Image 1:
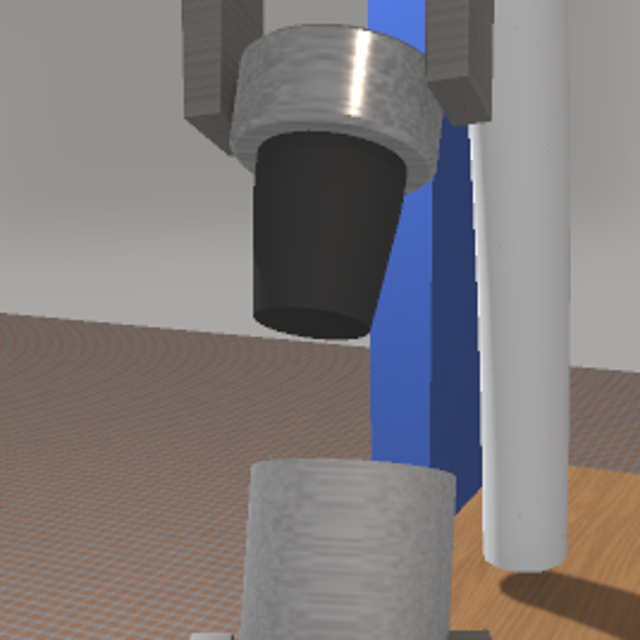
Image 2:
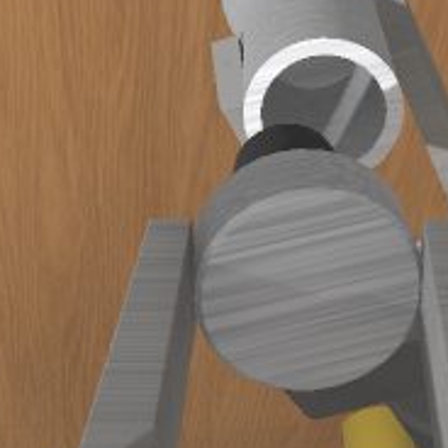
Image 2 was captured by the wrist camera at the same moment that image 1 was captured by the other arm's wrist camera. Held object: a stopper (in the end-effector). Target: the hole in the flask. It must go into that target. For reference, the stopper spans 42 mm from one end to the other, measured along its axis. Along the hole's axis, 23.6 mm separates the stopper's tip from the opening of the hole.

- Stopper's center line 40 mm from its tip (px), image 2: (309, 287)
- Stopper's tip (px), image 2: (286, 172)
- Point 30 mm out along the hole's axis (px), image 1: (364, 284)
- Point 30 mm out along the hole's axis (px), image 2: (334, 185)
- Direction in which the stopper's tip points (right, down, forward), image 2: [-0.12, -0.36, 0.93]
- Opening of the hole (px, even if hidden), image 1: (353, 472)
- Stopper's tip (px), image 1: (312, 324)
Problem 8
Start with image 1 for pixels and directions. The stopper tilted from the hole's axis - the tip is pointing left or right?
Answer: Left
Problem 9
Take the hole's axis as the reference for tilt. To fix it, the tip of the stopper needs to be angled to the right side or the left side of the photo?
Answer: It needs to be angled to the right side.
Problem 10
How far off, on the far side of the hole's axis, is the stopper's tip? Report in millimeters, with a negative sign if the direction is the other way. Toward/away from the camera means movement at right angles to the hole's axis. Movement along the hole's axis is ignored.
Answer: 2.3
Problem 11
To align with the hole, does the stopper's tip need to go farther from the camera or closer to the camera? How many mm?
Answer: Closer, 2.3 mm
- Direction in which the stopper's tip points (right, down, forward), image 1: [-0.12, 0.98, -0.13]
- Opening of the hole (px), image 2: (323, 113)
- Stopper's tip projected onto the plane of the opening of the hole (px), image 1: (303, 471)
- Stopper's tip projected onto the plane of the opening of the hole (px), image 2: (282, 116)
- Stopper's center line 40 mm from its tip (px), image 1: (342, 87)
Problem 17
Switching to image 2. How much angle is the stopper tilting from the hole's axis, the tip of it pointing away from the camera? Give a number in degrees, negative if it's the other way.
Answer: 2
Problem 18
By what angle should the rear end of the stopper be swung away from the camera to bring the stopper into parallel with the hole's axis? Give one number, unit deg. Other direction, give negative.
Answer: 2
